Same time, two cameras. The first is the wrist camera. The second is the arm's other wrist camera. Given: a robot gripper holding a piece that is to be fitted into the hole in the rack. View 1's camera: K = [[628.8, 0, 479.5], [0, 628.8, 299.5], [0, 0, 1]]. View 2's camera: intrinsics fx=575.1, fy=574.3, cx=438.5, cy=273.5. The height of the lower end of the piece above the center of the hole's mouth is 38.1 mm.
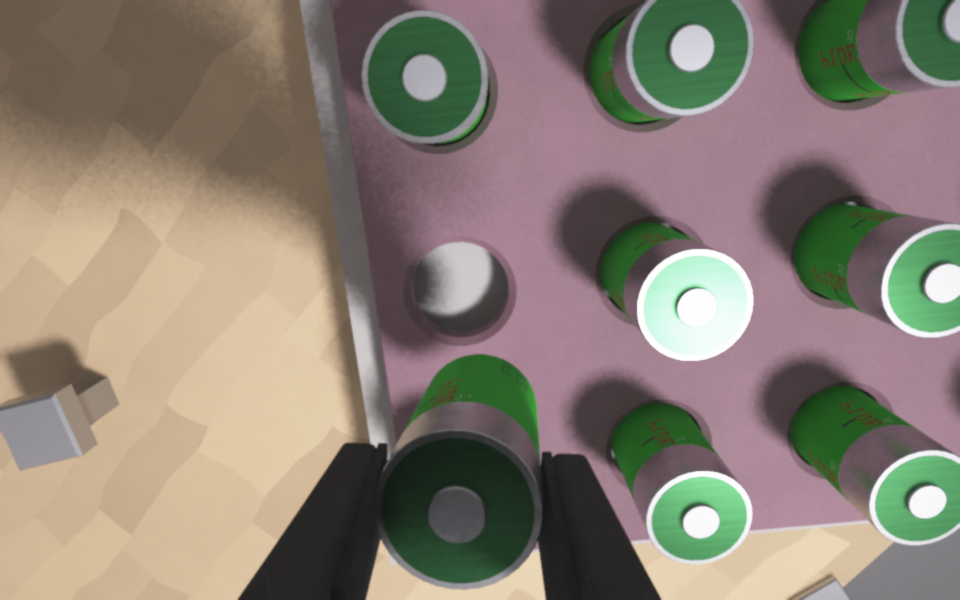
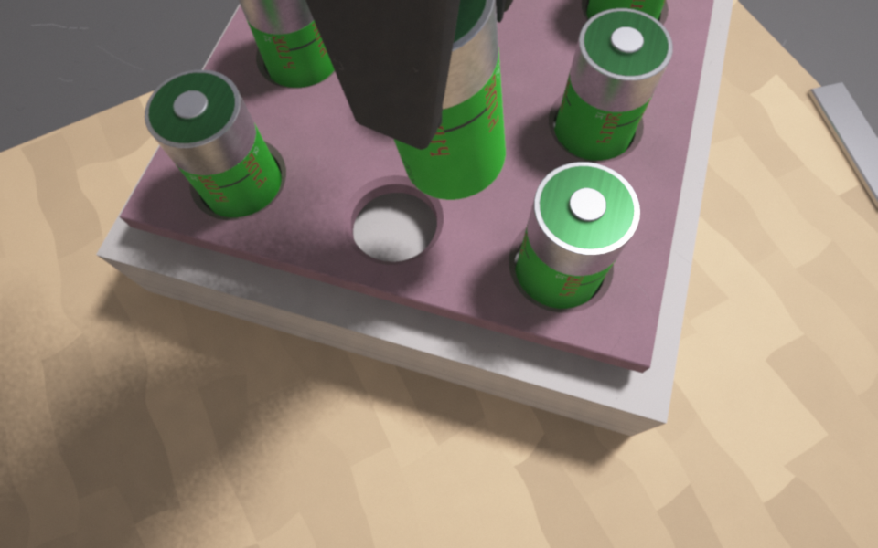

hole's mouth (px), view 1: (459, 292)
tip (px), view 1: (480, 408)
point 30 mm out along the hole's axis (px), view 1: (455, 322)
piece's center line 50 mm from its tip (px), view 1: (457, 512)
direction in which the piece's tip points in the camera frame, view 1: [0.07, -0.14, 0.99]
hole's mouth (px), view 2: (393, 218)
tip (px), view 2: (454, 155)
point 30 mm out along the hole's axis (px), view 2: (382, 167)
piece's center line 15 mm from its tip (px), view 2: (446, 119)
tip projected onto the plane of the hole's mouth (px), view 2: (453, 223)
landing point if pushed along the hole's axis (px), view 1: (480, 354)

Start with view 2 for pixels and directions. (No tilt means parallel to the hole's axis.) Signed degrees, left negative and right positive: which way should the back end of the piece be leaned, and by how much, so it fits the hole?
+7.2°

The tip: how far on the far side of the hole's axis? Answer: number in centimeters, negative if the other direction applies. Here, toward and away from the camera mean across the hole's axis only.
-0.37

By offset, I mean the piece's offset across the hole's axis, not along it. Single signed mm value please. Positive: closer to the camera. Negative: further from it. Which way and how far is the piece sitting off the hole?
3.7

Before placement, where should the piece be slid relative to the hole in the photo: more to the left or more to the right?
It should be slid more to the left.

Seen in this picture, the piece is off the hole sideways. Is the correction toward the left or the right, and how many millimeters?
Toward the left, 18.9 mm

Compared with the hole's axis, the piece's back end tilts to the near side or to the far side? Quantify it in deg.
near side, 0.5°
